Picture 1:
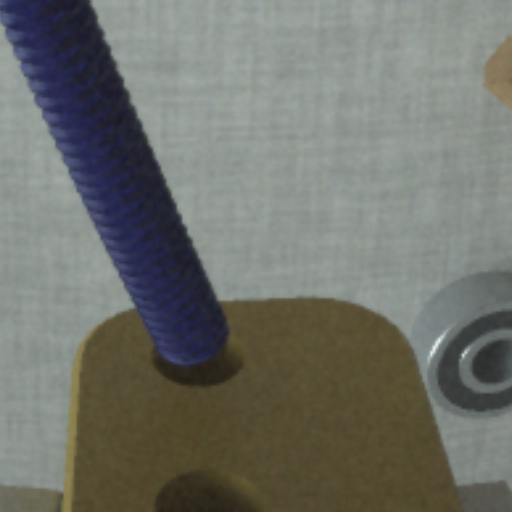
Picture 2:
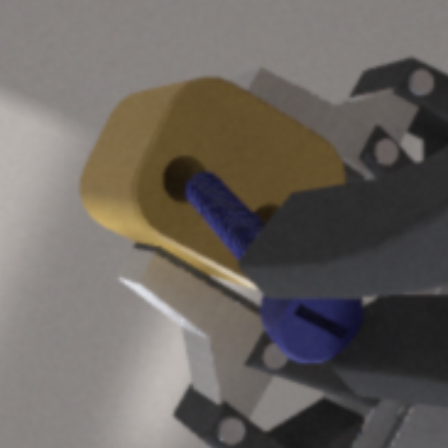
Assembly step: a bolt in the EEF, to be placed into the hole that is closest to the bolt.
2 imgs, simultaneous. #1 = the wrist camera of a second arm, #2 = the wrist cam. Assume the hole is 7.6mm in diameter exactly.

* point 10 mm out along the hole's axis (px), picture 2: [208, 180]
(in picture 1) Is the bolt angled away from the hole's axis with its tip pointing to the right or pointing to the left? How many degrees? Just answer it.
17 degrees right
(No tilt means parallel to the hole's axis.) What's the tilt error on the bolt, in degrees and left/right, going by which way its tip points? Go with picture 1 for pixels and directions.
17° right
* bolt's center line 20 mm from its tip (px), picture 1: [111, 162]
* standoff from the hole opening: 3.9 mm
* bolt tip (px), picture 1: [194, 338]
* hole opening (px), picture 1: [198, 355]
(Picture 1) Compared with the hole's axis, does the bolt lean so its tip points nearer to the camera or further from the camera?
further
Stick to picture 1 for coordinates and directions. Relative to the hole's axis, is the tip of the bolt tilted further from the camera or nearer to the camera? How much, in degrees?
7 degrees further
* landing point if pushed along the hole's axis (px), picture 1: [193, 371]
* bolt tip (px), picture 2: [203, 188]
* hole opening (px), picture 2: [185, 179]
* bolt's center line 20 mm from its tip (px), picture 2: [248, 238]
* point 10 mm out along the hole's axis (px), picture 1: [199, 266]
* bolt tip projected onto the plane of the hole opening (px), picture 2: [194, 187]
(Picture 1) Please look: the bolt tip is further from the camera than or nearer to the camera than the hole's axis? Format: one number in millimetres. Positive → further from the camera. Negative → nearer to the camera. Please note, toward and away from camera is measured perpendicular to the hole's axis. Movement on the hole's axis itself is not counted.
-2.0
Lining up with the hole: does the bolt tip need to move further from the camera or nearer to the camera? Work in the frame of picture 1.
further
